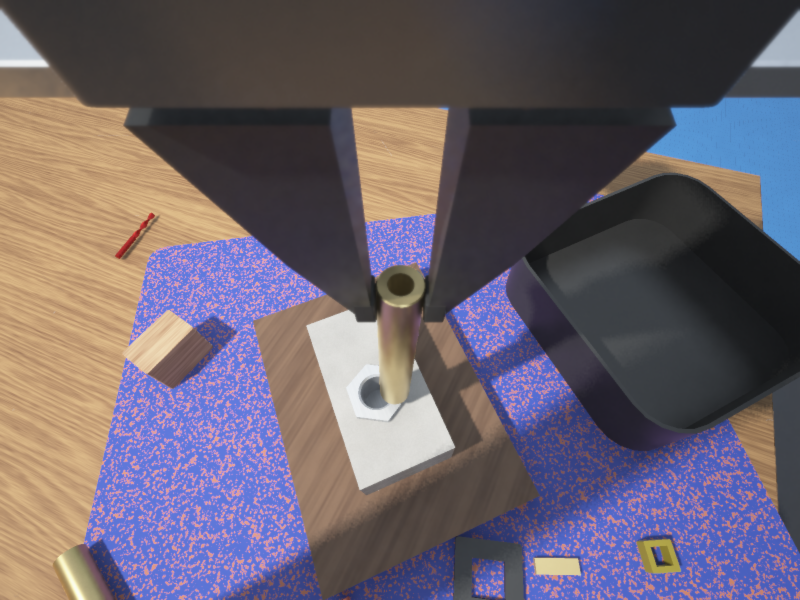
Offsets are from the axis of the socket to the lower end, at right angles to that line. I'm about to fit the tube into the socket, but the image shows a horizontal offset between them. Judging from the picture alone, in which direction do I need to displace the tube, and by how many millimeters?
Left, 10.9 mm.
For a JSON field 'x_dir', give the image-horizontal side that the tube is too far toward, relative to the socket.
right
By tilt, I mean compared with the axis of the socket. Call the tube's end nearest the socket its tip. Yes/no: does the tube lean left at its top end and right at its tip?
no
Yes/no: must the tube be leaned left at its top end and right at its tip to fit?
yes
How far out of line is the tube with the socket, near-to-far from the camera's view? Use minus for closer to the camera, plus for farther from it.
-3.9 mm
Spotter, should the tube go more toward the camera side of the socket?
No
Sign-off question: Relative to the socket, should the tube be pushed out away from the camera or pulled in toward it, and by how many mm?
Out away from the camera, 3.9 mm
